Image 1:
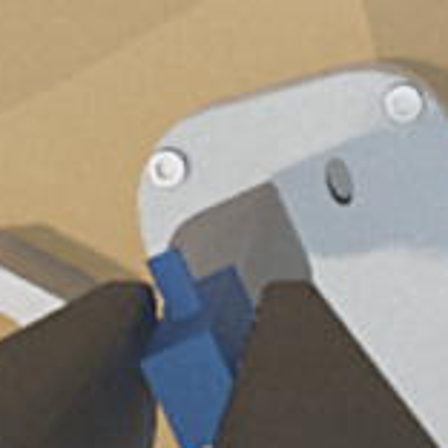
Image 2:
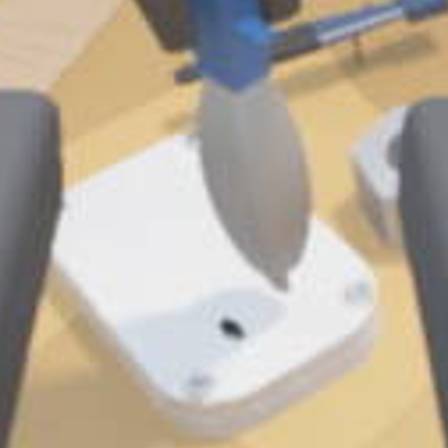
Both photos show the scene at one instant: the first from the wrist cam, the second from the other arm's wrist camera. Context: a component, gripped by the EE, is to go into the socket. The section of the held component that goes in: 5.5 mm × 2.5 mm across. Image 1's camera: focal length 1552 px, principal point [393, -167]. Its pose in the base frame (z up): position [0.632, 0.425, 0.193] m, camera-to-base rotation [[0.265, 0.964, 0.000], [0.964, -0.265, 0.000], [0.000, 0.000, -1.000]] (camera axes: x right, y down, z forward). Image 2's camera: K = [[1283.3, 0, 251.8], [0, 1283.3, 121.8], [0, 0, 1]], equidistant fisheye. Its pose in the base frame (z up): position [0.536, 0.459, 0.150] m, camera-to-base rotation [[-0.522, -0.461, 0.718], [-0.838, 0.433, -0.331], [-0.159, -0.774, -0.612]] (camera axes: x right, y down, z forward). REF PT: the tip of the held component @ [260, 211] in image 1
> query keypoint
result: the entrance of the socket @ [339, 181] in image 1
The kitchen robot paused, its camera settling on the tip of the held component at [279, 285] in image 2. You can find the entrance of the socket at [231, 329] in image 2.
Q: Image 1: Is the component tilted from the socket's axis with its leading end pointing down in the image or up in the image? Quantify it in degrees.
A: 0.0°
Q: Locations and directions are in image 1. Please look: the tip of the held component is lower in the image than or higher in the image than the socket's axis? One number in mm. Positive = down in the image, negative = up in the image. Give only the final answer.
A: +2.9
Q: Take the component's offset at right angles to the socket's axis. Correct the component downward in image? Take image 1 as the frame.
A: No
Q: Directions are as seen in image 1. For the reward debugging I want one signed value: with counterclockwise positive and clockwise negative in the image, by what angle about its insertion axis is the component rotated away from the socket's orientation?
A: 9.1°
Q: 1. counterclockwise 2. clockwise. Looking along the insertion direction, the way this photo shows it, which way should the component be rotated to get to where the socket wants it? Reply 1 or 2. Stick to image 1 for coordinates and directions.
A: 2
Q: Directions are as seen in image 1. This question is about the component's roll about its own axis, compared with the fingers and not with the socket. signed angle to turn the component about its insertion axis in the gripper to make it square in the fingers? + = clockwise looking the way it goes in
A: +24.5°
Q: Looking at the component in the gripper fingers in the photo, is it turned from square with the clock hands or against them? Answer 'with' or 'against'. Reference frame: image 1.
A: against
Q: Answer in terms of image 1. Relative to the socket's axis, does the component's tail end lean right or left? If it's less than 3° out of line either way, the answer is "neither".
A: neither
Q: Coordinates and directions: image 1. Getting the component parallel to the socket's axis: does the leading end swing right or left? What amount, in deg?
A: 0.0°
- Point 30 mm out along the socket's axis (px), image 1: [329, 244]
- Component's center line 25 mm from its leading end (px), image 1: [241, 267]
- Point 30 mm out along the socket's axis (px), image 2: [198, 196]
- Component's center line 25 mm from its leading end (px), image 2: [255, 172]
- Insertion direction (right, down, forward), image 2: [0.16, 0.77, 0.61]
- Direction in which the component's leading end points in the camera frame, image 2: [0.16, 0.77, 0.61]
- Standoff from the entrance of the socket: 3.7 mm
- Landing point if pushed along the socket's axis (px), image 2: [282, 300]
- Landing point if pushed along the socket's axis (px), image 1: [263, 204]
